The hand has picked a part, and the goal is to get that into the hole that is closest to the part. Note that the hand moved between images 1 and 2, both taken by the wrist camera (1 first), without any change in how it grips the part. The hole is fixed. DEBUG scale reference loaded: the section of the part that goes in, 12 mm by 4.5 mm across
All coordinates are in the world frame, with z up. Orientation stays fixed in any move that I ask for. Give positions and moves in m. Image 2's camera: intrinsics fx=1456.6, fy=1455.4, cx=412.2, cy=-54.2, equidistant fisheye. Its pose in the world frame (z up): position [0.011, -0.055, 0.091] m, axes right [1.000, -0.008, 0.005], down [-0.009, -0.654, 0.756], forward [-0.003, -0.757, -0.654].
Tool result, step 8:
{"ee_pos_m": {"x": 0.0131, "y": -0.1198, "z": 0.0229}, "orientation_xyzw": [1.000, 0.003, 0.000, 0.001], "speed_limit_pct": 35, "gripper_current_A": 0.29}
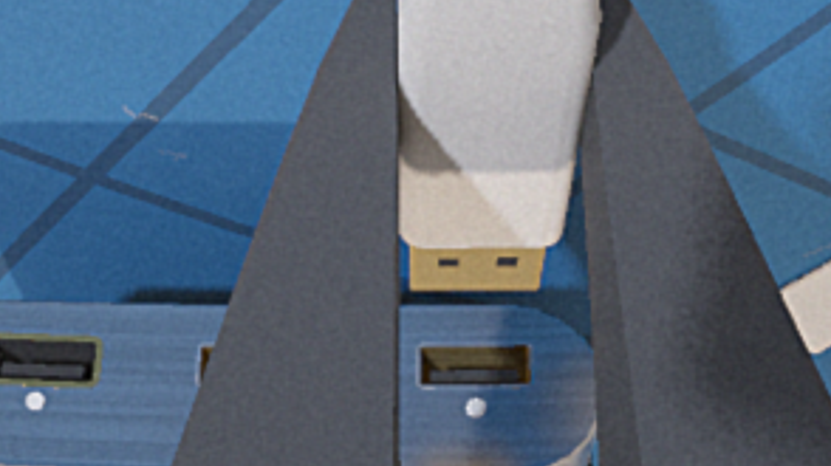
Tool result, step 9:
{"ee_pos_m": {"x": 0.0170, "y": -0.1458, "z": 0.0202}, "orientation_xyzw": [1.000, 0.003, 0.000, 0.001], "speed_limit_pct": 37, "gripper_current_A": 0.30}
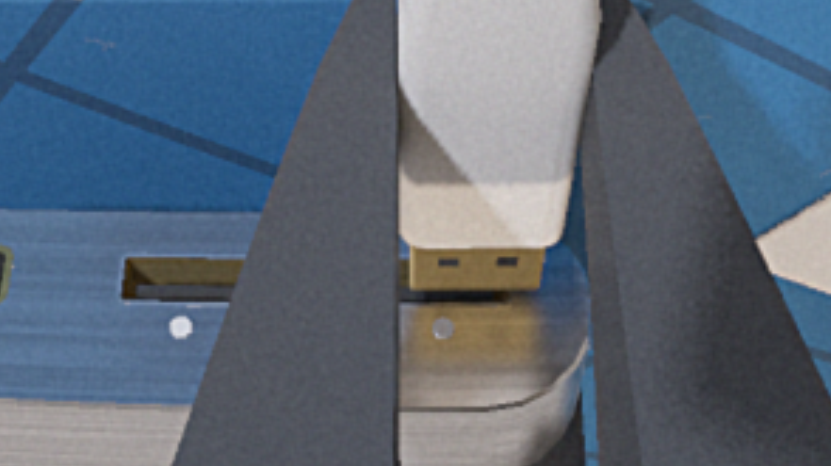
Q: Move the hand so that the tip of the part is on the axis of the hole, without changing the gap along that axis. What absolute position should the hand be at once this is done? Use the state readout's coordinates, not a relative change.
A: {"x": 0.0140, "y": -0.1458, "z": 0.0203}
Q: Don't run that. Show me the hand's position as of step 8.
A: {"x": 0.0131, "y": -0.1198, "z": 0.0229}
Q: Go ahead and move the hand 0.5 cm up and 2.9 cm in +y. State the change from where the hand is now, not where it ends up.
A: {"x": 0.0000, "y": 0.0290, "z": 0.0050}
